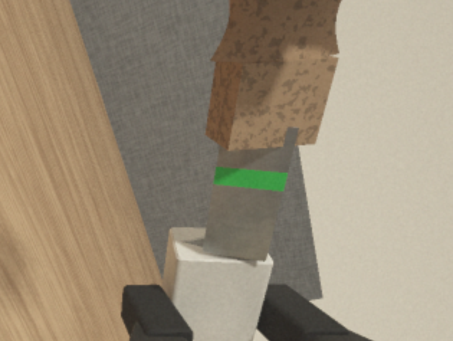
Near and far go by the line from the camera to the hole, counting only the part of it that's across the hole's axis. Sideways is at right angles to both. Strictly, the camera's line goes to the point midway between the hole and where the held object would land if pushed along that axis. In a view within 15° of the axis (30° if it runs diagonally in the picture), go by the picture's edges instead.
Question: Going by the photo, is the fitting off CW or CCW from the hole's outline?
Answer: It's off 13° CCW.

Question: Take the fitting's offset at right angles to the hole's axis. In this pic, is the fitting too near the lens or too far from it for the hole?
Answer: Too near

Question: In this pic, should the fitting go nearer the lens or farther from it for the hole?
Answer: Farther

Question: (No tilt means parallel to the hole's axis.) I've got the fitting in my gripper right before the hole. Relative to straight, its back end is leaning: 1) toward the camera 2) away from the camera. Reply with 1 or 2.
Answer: 1

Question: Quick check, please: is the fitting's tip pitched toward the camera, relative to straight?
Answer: No

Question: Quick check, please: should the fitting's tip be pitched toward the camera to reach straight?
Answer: Yes

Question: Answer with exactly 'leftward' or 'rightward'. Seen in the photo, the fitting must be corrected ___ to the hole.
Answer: leftward
